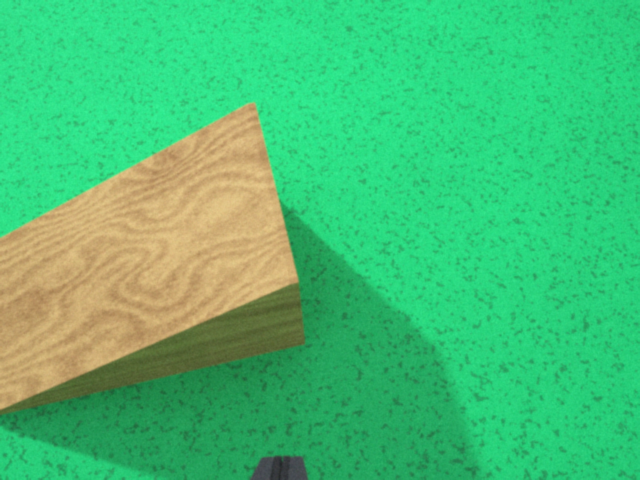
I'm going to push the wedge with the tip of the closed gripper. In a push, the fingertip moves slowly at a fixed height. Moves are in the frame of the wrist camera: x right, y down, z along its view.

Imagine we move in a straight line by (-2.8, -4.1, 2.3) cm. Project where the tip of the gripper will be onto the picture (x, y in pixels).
(184, 274)

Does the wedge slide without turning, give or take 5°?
Yes.
